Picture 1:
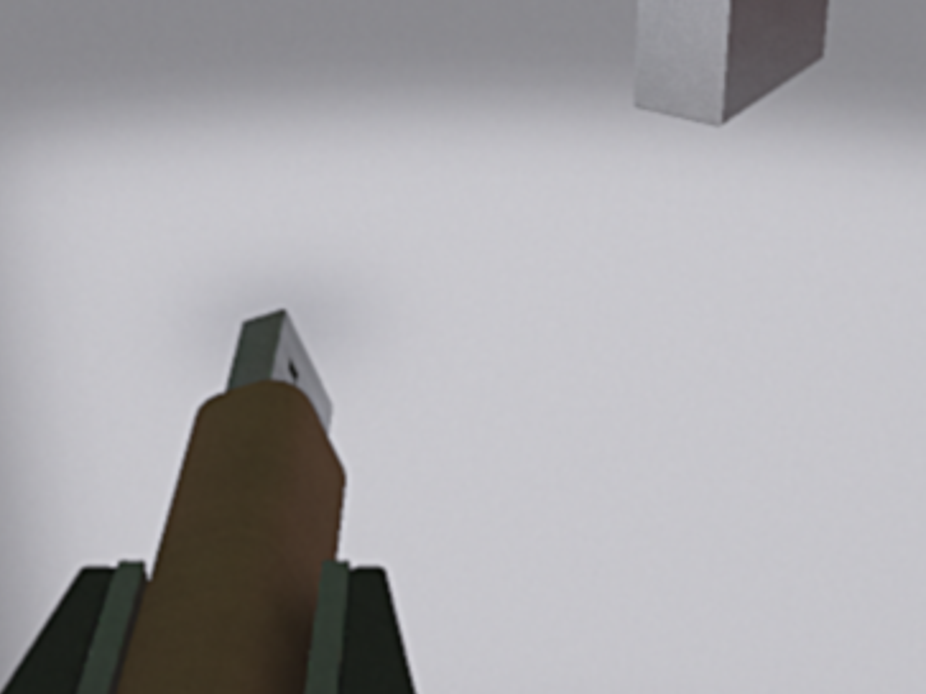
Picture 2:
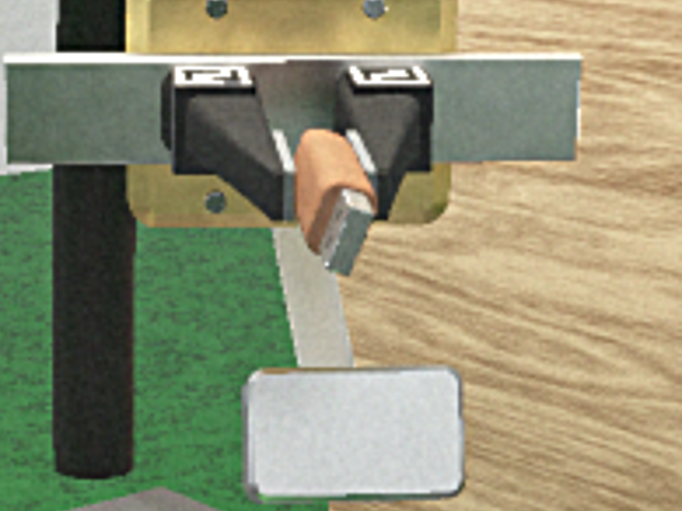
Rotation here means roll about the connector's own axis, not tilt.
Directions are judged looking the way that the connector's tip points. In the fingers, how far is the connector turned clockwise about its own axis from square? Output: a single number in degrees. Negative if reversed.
-20
